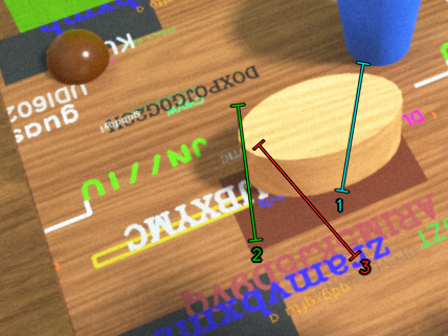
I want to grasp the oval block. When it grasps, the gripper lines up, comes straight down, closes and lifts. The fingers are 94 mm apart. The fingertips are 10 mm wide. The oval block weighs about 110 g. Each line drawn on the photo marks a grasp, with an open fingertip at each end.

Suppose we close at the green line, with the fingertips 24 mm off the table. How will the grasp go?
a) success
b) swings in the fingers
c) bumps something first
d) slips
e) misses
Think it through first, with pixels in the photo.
Open fingertips: (237, 105) and (255, 240)
Way in: clear.
The fingers overlap it by 21 mm from their tips.
They meet a corner or a slope.
That's too steep for friction to hold.
Answer: d
